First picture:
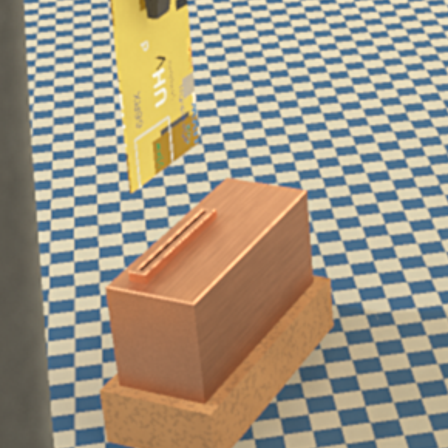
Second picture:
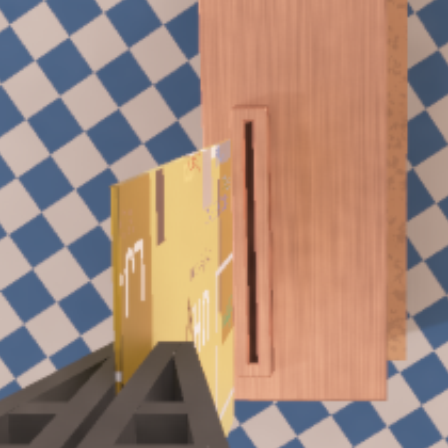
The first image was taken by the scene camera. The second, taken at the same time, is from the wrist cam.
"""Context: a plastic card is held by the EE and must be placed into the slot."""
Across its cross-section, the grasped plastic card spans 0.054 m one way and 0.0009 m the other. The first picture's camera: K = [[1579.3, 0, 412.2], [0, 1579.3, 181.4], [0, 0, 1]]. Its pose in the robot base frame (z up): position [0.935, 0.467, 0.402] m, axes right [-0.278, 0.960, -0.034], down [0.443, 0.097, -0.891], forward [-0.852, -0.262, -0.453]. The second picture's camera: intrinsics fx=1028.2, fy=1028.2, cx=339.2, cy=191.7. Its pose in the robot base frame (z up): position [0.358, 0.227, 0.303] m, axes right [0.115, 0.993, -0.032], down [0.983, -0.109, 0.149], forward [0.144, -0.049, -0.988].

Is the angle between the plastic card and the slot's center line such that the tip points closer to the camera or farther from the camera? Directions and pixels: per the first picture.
closer

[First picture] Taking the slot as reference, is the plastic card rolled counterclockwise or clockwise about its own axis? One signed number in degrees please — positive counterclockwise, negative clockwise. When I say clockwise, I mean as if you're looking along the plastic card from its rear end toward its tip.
0

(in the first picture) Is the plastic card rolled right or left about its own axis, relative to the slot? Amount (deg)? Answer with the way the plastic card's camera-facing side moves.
0°

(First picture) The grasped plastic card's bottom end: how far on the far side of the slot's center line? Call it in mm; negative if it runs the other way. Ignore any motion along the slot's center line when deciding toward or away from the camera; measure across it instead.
0.0

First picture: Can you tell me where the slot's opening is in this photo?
(173, 238)

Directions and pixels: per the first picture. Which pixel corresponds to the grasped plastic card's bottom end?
(165, 167)

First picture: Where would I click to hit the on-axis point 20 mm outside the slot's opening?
(168, 196)

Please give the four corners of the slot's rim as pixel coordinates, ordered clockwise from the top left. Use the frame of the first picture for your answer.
(138, 268), (202, 209), (206, 210), (142, 268)

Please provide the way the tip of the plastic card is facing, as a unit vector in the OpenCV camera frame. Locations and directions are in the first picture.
[0.02, 0.91, 0.42]

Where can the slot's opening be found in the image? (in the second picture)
(250, 245)

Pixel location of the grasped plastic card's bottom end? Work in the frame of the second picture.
(230, 281)

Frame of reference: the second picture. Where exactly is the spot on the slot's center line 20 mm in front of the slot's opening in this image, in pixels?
(239, 265)

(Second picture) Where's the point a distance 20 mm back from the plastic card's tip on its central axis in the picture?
(214, 304)

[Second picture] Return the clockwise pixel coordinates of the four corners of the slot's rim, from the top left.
(244, 124), (252, 124), (257, 362), (249, 362)

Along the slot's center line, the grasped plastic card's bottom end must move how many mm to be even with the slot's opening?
33.7 mm

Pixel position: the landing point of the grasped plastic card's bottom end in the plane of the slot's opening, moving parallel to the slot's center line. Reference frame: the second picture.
(251, 245)

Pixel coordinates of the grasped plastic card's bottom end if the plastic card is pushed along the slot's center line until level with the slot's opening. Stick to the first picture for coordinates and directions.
(173, 238)

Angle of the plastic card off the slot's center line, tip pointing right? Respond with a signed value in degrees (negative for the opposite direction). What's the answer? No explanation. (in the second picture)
0
